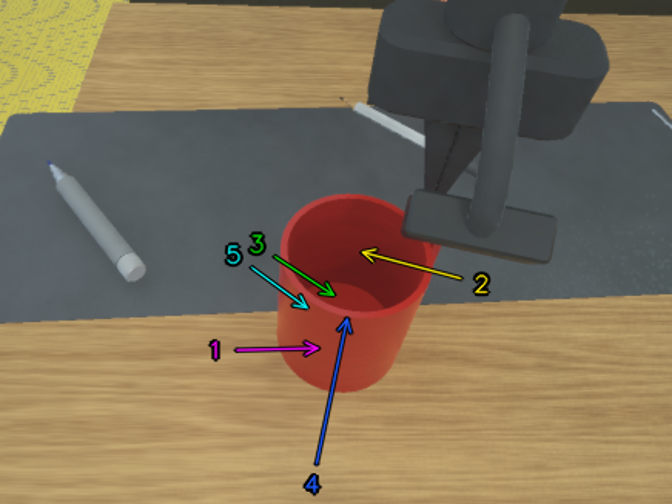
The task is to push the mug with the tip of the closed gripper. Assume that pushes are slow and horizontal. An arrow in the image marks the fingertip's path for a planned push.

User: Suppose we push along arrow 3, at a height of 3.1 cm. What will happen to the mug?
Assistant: It slides along with almost no turn.

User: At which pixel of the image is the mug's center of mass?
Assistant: (352, 297)

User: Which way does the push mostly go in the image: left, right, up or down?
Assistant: right

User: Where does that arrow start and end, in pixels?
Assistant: From (274, 256) to (333, 295)
